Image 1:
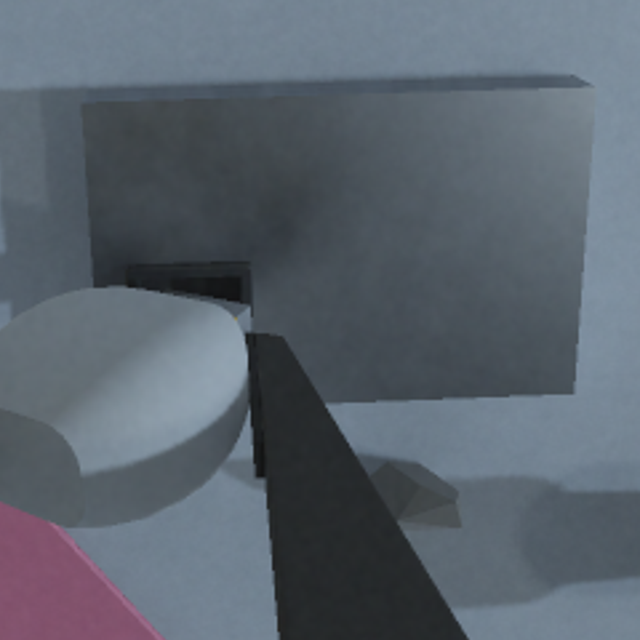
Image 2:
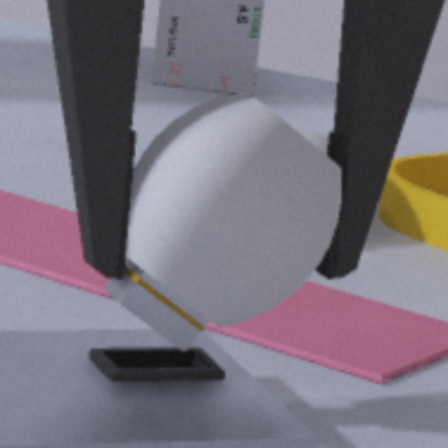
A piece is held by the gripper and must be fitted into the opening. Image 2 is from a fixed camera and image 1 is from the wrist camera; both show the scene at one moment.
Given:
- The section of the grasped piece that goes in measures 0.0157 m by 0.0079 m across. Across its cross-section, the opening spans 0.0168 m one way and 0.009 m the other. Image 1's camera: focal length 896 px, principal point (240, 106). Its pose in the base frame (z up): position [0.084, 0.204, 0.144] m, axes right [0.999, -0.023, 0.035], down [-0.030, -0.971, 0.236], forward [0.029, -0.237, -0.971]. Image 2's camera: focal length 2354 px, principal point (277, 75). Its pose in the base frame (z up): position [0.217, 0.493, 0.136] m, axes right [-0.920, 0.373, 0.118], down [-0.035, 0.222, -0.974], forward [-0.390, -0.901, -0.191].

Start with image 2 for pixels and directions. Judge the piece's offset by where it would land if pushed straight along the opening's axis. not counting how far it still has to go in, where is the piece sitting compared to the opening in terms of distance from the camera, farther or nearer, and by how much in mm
nearer, 1.7 mm

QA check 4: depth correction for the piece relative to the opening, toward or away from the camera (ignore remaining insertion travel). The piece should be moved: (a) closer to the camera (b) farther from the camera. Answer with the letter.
b

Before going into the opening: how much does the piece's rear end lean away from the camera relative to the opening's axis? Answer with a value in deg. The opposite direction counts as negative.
+14.5

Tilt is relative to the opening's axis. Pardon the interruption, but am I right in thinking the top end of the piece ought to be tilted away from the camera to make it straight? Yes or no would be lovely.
No

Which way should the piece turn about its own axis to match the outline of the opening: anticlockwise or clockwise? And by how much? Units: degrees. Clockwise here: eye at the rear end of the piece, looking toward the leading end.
clockwise, 3.8°

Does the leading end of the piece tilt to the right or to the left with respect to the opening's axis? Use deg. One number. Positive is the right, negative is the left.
-31.8

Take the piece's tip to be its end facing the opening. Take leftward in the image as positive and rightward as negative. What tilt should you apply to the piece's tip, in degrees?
-31.8°

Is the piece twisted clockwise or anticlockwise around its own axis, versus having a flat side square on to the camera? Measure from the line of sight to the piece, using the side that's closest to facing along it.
anticlockwise
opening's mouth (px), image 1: (190, 303)
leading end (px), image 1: (211, 319)
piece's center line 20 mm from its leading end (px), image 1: (128, 380)
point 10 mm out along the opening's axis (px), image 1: (188, 333)
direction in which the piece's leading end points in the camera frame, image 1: [0.54, -0.22, 0.81]
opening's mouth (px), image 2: (157, 358)
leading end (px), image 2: (143, 320)
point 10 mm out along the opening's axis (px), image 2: (163, 302)
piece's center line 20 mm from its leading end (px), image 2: (217, 226)
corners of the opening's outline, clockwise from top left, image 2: (101, 350), (194, 349), (213, 367), (118, 368)
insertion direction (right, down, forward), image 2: [-0.12, 0.97, 0.19]
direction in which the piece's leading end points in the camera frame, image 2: [-0.62, 0.78, -0.07]
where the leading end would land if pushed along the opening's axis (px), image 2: (139, 360)
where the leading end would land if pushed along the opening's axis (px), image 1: (211, 299)
